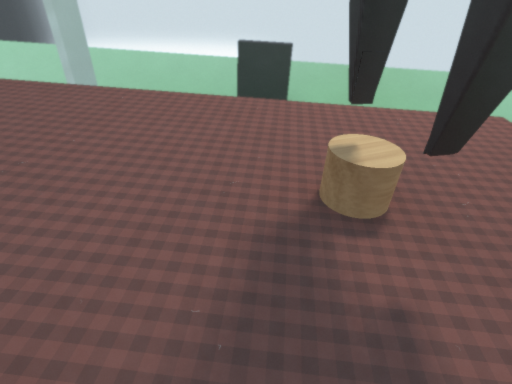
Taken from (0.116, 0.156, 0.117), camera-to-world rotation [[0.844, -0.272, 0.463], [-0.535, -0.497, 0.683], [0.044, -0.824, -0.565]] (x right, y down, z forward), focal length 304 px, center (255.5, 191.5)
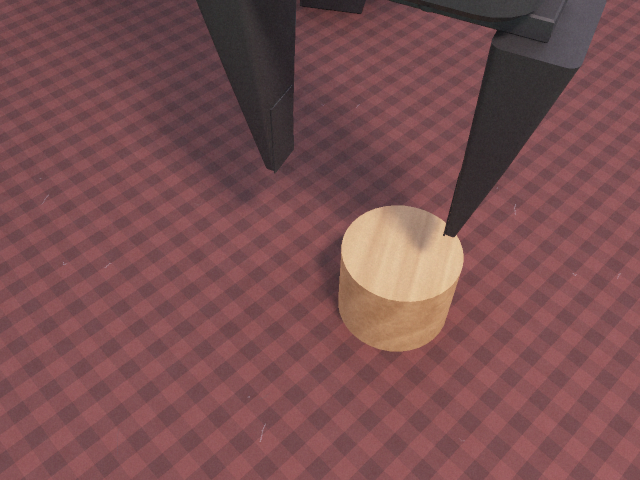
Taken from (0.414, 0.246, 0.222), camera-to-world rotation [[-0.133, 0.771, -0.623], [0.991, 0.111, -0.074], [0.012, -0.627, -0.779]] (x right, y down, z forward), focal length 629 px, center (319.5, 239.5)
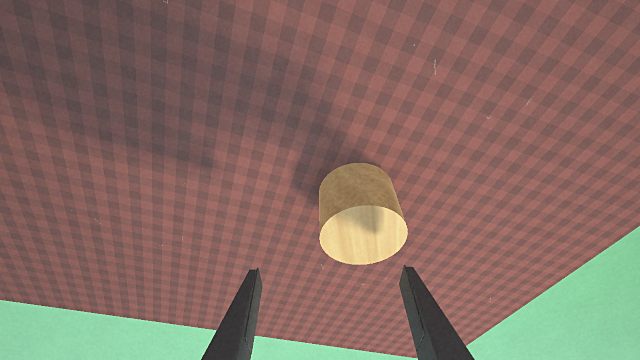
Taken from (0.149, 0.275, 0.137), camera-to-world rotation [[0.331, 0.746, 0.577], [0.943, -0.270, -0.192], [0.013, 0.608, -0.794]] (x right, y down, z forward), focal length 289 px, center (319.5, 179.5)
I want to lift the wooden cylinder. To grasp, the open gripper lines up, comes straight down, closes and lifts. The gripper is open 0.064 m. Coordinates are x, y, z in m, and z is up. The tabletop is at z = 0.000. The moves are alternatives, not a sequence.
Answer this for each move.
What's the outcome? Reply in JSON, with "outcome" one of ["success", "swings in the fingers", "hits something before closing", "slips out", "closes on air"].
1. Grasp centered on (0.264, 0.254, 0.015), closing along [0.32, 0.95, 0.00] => {"outcome": "success"}
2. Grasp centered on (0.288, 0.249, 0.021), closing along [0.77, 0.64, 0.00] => {"outcome": "slips out"}
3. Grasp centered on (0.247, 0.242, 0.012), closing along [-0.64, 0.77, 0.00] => {"outcome": "slips out"}
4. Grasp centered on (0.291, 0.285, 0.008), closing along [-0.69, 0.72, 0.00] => {"outcome": "closes on air"}
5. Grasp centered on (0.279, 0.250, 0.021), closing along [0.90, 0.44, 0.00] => {"outcome": "success"}
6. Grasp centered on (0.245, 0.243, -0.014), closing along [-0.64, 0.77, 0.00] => {"outcome": "hits something before closing"}
